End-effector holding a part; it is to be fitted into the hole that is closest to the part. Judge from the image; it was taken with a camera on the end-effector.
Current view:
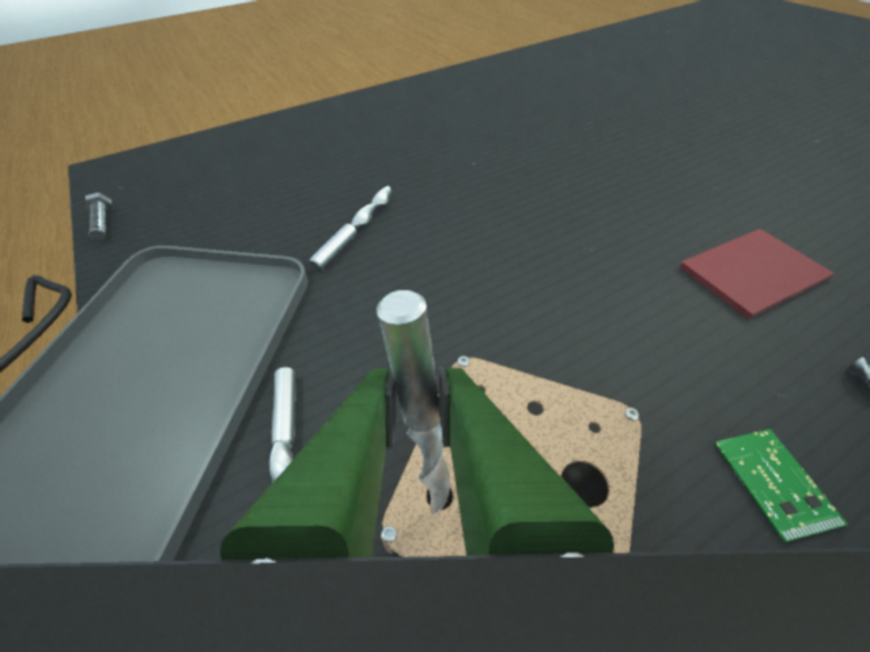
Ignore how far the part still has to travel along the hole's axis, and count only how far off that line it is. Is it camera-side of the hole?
Yes.
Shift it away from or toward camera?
Away
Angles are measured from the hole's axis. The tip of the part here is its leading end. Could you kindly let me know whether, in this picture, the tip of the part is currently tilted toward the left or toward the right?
The tip is tilted toward the right.
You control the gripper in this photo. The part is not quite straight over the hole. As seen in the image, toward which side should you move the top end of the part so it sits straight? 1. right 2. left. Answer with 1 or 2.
1
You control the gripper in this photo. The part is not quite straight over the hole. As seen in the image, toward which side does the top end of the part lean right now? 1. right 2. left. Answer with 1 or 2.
2
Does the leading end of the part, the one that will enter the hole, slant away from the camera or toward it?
toward
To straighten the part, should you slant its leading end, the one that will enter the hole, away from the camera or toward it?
away
